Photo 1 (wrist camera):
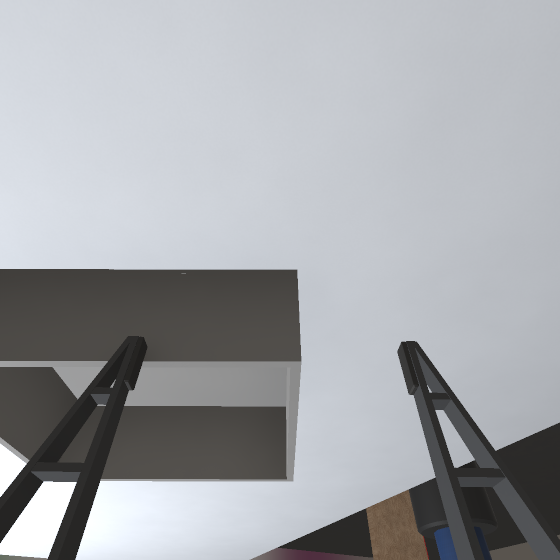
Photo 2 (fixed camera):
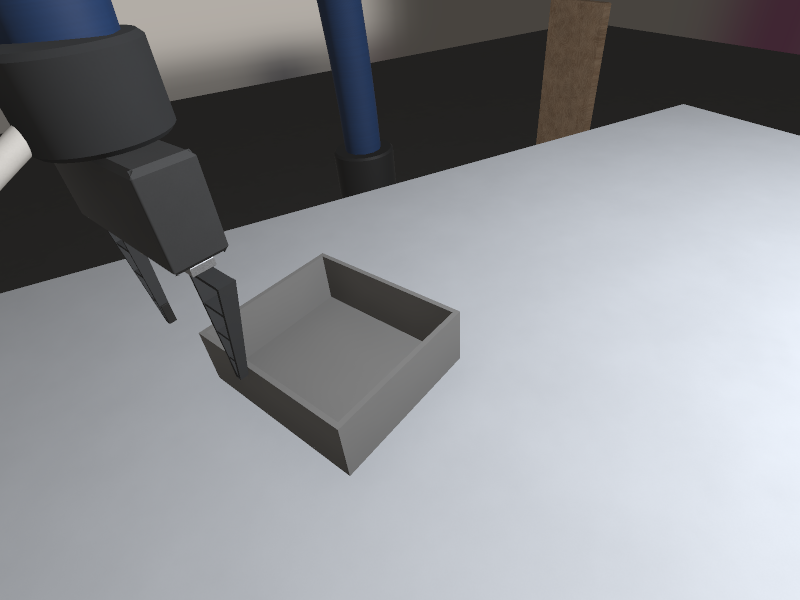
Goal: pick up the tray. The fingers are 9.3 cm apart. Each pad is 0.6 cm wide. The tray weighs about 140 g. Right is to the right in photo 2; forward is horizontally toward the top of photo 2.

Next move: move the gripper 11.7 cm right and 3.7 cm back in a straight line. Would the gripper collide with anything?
Yes.
